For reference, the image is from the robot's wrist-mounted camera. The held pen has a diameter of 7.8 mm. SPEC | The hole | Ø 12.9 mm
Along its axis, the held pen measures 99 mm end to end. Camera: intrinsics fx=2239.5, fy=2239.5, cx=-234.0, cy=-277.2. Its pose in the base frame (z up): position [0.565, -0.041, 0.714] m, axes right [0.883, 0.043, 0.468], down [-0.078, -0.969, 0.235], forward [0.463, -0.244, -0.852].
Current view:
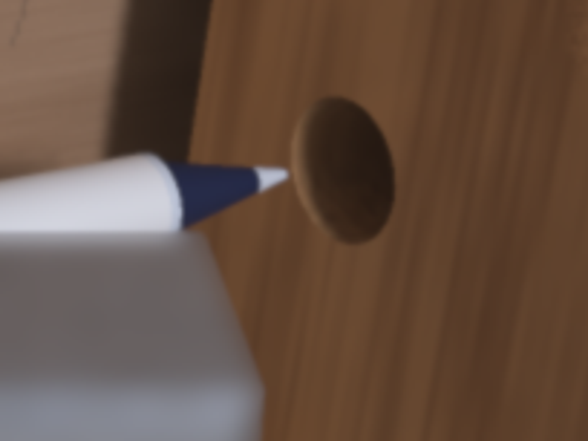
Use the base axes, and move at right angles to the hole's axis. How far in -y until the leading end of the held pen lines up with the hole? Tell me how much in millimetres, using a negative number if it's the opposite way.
0.0

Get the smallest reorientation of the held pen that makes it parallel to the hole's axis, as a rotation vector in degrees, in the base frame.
[0, 0, -3]

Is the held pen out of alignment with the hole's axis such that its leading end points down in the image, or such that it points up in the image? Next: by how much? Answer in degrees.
2° up

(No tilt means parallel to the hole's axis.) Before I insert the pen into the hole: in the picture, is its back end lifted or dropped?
Dropped

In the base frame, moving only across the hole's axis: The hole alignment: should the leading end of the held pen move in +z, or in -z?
+z

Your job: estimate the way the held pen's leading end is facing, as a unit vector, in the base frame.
[1.00, -0.02, 0.00]
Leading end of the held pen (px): (284, 174)
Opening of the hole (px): (342, 170)
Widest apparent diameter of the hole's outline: 151 px
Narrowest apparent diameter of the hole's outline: 99 px
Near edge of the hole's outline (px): (393, 163)
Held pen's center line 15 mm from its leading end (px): (145, 201)
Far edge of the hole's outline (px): (294, 177)
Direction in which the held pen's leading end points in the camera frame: [0.88, -0.06, 0.47]
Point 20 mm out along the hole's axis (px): (161, 196)
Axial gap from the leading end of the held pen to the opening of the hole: 6.0 mm
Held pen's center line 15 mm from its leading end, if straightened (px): (146, 193)
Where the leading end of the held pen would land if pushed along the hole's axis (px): (336, 166)
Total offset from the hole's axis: 0.7 mm
